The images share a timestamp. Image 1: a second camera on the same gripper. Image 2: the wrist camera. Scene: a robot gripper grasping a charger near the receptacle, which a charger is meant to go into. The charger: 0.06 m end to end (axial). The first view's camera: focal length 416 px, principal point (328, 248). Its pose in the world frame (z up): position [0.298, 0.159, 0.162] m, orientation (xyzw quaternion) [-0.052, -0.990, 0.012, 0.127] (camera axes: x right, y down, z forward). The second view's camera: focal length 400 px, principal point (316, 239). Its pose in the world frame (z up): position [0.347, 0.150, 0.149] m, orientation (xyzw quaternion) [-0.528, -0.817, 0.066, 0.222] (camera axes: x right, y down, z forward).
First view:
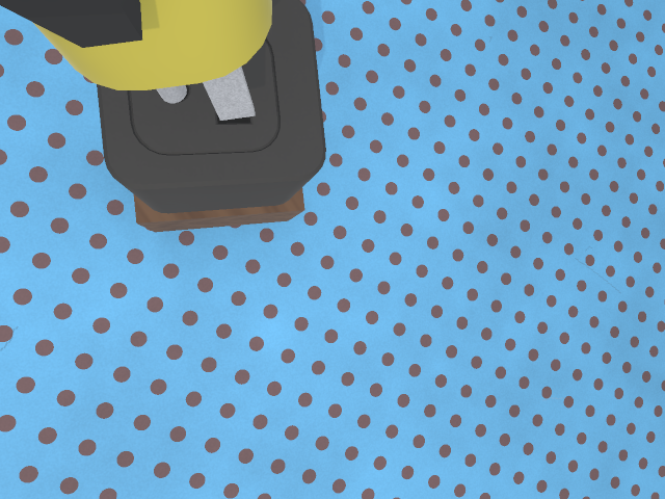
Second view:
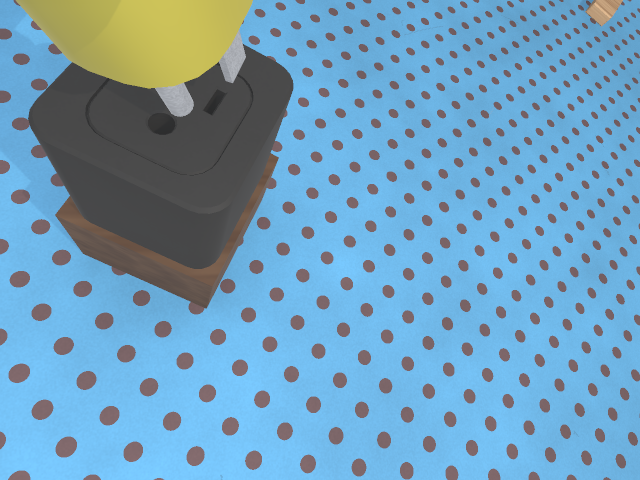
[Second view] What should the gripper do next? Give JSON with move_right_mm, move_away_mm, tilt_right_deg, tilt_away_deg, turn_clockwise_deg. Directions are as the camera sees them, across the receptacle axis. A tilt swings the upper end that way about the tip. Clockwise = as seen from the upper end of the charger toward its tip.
{"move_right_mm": -3.7, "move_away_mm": 1.8, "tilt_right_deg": 18, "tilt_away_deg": 6, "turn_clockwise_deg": 1}
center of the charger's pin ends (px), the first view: (206, 89)
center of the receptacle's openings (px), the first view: (205, 87)
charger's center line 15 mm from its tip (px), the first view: (178, 27)
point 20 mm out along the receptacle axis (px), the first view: (200, 36)
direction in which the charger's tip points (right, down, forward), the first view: [0.00, 0.24, 0.97]
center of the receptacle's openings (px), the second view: (175, 102)
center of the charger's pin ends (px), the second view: (195, 81)
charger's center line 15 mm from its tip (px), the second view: (166, 21)
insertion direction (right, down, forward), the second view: [-0.29, 0.34, 0.89]
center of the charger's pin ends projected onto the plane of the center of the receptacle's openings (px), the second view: (194, 111)
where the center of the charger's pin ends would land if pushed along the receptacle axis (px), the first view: (208, 107)
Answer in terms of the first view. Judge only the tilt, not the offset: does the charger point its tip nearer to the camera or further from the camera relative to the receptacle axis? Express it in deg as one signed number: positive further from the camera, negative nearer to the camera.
-13
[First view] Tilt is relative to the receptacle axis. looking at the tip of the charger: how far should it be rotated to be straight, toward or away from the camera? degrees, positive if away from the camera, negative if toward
+13°
